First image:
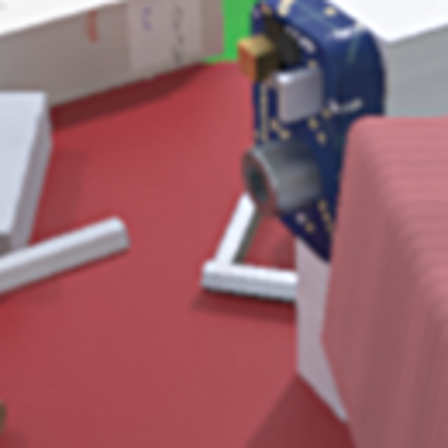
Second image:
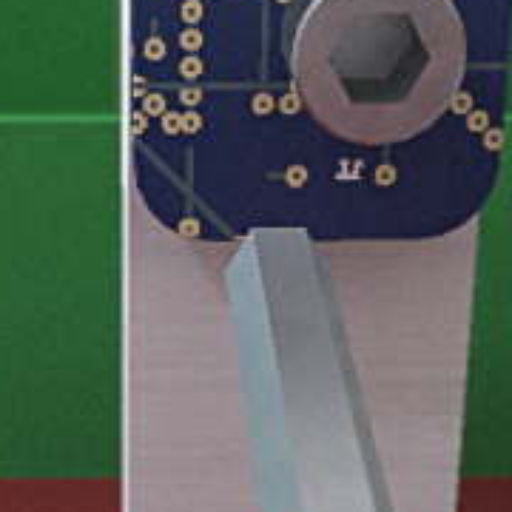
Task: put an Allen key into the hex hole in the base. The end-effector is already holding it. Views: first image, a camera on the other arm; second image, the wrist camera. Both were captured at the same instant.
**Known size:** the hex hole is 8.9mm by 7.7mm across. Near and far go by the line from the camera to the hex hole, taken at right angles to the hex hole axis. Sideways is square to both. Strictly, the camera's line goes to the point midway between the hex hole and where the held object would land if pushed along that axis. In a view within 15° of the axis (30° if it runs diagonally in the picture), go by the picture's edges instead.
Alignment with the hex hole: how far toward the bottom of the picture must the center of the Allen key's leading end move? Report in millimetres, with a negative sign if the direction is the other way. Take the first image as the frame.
-1.5

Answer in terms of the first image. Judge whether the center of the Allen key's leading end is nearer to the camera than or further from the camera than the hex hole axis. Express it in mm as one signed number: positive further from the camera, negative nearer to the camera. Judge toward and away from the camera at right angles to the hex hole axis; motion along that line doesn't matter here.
14.7

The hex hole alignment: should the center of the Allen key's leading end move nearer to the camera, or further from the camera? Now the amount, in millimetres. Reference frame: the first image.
14.7 mm nearer

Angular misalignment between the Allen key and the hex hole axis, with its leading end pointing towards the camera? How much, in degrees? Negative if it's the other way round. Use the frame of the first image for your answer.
2

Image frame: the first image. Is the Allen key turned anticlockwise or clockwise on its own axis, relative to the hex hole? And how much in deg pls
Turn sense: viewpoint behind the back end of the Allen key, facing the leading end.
0 degrees
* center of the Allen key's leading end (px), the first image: (123,235)
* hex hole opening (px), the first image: (257,184)
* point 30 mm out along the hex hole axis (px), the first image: (127,226)
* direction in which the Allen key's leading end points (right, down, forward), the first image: [0.93, -0.30, 0.21]
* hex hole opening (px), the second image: (379,58)
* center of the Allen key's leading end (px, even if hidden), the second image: (277,269)
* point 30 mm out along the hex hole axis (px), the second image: (431,149)
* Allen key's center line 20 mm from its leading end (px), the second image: (297,369)
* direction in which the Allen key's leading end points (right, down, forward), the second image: [-0.02, -0.51, 0.86]
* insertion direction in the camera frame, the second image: [-0.03, -0.48, 0.88]
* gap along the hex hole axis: 26.5 mm
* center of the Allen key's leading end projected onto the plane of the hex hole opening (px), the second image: (251,175)
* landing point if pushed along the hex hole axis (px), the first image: (233,199)

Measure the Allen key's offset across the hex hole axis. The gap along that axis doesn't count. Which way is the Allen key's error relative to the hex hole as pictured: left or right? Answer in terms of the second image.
Left

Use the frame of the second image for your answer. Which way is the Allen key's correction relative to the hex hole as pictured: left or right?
Right
